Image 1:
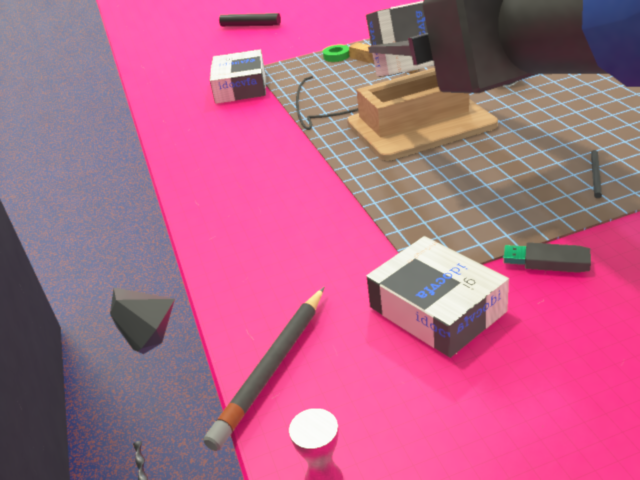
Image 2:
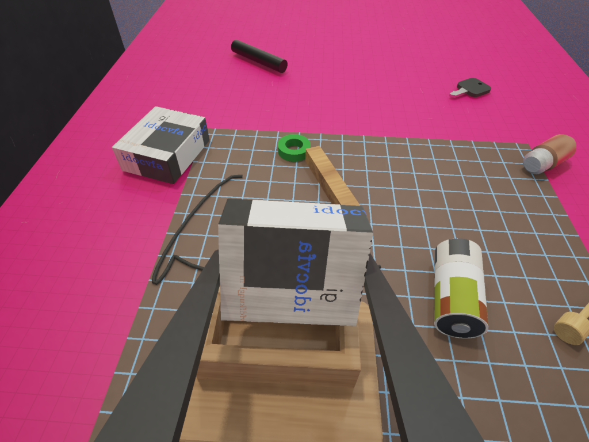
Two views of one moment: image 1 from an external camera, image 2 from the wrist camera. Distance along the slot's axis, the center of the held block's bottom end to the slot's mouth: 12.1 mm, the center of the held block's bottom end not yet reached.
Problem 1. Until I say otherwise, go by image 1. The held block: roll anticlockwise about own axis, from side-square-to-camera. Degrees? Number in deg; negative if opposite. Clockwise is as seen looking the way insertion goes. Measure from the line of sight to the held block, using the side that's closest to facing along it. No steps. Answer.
27
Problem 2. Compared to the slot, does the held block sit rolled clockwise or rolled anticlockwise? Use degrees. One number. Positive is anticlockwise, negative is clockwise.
3
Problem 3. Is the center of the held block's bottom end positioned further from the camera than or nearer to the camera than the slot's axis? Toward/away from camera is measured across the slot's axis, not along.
Further
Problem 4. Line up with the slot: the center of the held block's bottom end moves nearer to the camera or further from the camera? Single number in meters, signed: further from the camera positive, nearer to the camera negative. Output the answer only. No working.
-0.0036
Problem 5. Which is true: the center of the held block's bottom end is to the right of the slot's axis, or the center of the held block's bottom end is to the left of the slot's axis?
Right
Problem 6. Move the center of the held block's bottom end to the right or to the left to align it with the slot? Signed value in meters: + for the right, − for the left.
-0.0042
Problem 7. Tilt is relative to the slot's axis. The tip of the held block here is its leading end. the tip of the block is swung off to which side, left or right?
right
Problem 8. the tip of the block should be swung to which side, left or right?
left
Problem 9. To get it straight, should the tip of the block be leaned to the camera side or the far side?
Lean it 20° to the far side.
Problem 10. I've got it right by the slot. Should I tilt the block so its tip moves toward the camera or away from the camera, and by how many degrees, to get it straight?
Tip away from the camera, 20°
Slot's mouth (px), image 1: [411, 85]
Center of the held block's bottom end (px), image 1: [416, 68]
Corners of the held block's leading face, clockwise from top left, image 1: [378, 77], [441, 62], [455, 60], [389, 75]
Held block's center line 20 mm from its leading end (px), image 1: [412, 42]
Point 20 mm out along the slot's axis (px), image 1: [410, 61]
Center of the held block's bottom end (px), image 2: [289, 306]
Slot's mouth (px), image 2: [277, 321]
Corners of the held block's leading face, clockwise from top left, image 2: [229, 289], [347, 294], [354, 326], [222, 320]
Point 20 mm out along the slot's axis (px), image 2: [276, 300]
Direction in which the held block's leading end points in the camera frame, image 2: [-0.07, 0.89, 0.46]
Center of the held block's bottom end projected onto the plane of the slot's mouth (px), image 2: [289, 319]
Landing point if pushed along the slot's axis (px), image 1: [417, 83]
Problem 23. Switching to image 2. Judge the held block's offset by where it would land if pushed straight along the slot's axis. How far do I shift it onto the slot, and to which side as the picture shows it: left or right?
5.5 mm to the left
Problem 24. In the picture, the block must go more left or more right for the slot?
More left
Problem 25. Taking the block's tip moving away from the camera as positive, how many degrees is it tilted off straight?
-21°
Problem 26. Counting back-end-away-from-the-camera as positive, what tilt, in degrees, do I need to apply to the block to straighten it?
-21 degrees
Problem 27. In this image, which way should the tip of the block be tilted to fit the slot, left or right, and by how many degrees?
Right, 4 degrees
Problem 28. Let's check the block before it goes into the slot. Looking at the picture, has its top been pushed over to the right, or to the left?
Right
